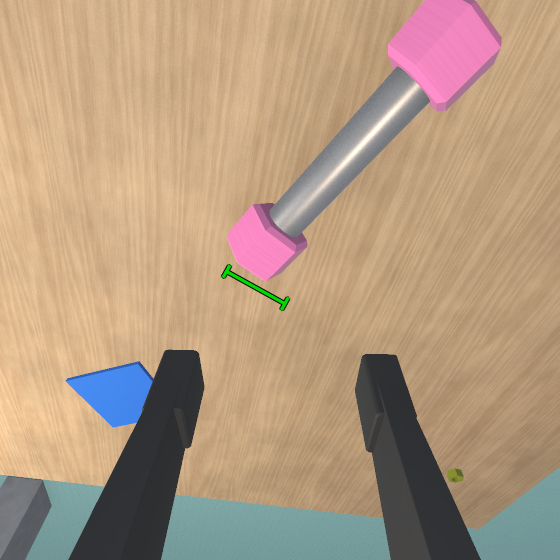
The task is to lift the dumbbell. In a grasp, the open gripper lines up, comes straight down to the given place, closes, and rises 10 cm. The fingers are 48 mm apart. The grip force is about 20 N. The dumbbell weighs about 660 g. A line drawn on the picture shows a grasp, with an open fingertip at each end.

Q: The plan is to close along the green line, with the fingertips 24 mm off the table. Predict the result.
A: The fingers miss it, and close on air.
